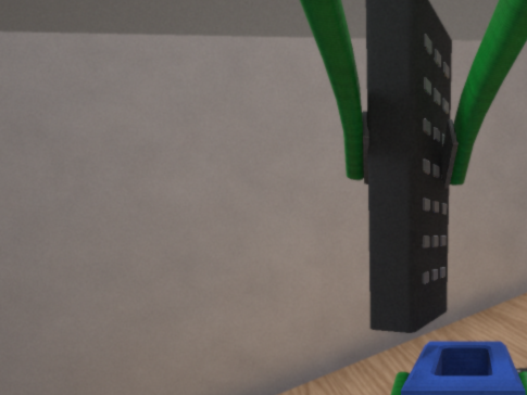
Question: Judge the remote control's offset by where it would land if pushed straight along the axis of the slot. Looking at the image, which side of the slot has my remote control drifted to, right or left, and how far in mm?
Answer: Left, 19 mm

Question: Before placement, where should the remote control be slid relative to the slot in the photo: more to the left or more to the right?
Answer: It should be slid more to the right.

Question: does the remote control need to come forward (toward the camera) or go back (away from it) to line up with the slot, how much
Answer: forward, 10 mm

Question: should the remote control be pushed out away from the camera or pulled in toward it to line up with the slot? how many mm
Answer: pulled in toward the camera, 10 mm

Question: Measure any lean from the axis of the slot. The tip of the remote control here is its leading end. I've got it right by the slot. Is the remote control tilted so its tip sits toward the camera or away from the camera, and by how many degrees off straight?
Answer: Tip away from the camera, 4°
